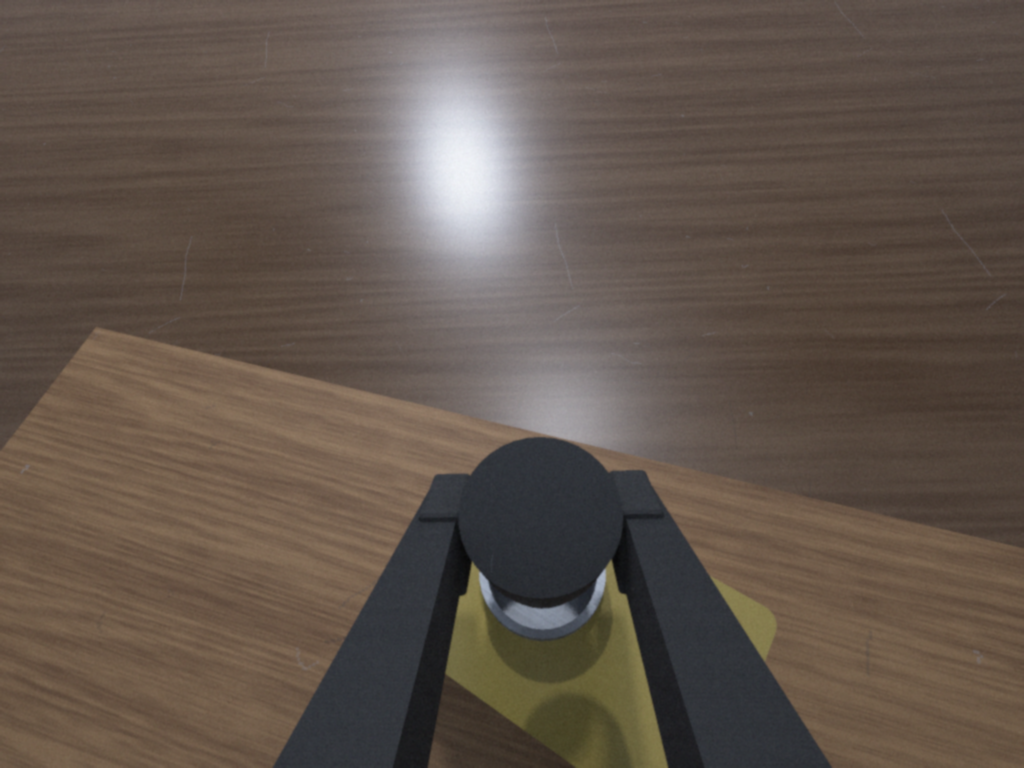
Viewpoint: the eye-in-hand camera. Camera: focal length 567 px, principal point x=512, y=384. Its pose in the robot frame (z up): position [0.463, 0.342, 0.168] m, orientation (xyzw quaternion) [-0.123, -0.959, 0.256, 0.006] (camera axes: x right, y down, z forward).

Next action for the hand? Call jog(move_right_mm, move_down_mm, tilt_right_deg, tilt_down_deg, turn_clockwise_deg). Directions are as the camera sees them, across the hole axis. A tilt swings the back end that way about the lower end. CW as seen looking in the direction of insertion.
jog(0.0, 0.1, 0, 0, 0)

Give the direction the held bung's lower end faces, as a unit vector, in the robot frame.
[0.00, 0.00, -1.00]

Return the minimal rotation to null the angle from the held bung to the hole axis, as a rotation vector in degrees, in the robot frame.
[0, 0, 0]
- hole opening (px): x=542, y=569
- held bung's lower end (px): x=541, y=552
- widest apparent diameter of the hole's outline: 113 px
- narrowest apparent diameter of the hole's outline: 109 px
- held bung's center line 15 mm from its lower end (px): x=540, y=532
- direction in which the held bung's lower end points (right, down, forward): [0.05, 0.49, 0.87]
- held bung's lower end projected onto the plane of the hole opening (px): x=541, y=569
